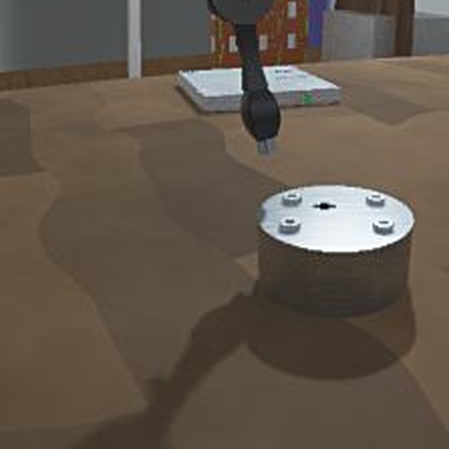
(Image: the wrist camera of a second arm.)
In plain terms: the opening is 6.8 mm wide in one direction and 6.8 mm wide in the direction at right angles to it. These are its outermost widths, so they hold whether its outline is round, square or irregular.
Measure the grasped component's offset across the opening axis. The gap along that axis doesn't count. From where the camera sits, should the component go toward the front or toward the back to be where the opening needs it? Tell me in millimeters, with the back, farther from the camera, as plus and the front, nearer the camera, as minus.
-21 mm
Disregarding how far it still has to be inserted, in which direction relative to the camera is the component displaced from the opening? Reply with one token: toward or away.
away
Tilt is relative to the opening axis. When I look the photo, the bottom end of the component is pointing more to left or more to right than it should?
right
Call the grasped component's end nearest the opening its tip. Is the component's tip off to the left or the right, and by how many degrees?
The right, 10.8°
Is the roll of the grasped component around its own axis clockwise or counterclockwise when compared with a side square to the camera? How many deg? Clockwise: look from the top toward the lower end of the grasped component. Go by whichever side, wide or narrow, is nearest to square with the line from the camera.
Unclear from this view: somewhere between 2.0° counterclockwise and 55.0° counterclockwise. I'd look again from closer, or from another side.
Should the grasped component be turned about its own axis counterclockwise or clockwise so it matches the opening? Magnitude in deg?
Hard to tell from this view: somewhere between 59.0° clockwise and 6.0° clockwise. I'd look again from closer, or from another side.
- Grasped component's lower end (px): (268, 153)
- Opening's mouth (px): (324, 206)
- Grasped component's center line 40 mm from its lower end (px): (247, 45)
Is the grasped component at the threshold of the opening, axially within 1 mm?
No
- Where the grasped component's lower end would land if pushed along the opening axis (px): (268, 183)
